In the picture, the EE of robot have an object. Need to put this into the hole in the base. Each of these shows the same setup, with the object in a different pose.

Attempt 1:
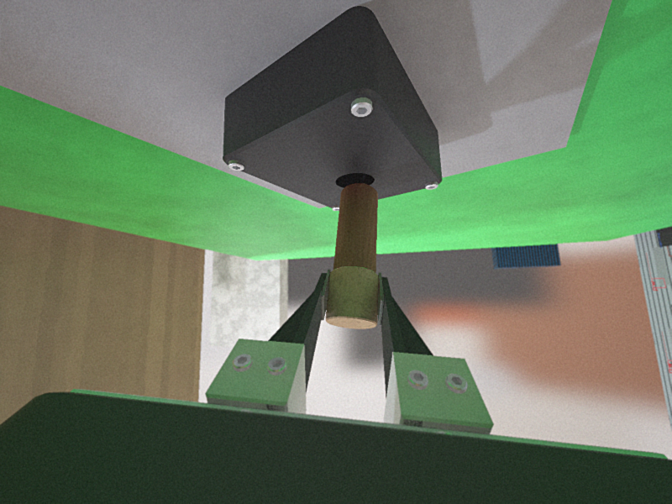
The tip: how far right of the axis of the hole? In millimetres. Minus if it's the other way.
2.1
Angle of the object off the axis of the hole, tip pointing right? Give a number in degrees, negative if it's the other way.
5
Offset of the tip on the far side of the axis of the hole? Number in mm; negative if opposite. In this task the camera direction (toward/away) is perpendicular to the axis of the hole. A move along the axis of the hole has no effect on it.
5.1
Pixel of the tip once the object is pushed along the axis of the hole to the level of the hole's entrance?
(359, 185)

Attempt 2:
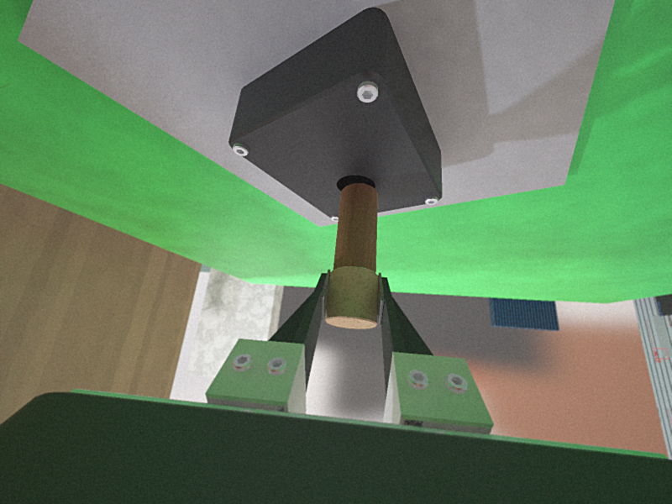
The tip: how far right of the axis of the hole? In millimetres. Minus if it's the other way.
2.1
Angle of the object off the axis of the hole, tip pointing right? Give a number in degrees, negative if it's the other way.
0
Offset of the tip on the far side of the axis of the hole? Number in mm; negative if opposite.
4.1
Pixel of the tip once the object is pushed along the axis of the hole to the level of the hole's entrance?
(359, 190)

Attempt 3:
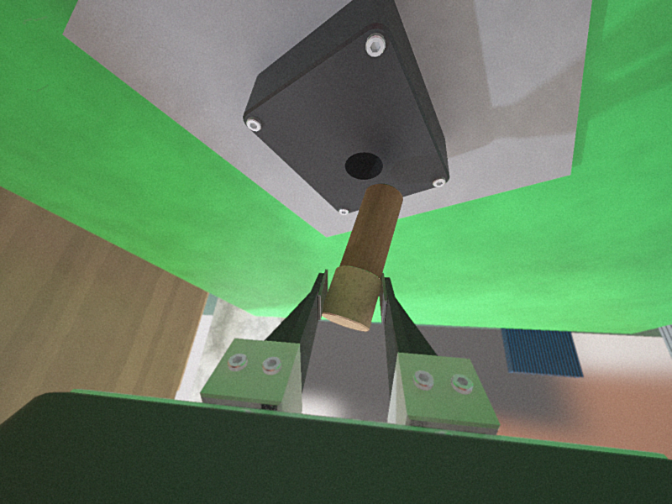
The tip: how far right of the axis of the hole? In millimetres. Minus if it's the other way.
11.1
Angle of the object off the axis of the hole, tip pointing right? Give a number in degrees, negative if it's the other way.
14
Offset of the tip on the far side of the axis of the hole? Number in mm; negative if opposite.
4.6
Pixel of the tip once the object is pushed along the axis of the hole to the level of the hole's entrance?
(385, 173)
